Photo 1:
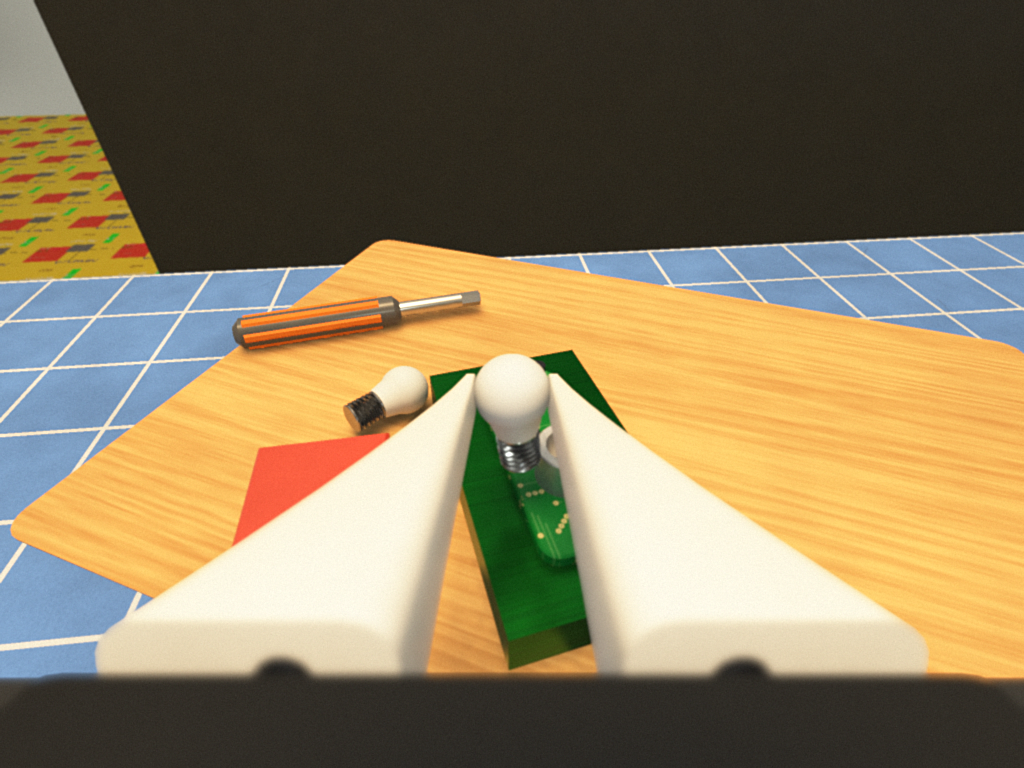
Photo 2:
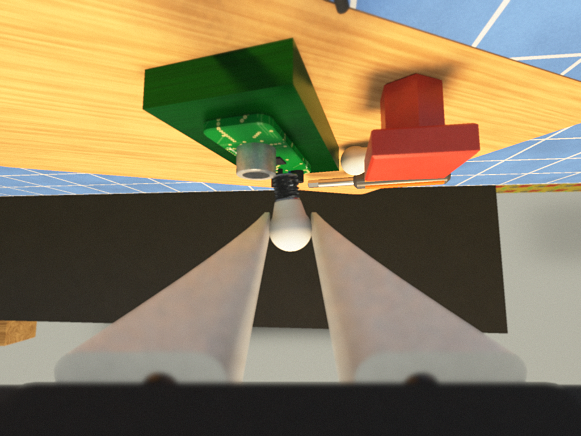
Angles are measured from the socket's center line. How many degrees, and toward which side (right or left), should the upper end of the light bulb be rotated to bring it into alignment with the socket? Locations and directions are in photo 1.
6° to the right
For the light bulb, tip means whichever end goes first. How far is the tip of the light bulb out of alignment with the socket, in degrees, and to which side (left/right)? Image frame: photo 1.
6 degrees, right
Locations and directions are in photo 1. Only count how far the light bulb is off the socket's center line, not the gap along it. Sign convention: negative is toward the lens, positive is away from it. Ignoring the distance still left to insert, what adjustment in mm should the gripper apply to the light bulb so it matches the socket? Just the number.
9.0
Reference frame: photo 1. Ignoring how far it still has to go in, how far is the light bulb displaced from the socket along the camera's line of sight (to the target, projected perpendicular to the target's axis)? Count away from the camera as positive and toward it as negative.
-9.0 mm
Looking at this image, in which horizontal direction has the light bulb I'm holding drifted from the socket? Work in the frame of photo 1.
To the left.
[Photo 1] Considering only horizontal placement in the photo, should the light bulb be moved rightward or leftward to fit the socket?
It should be moved rightward.
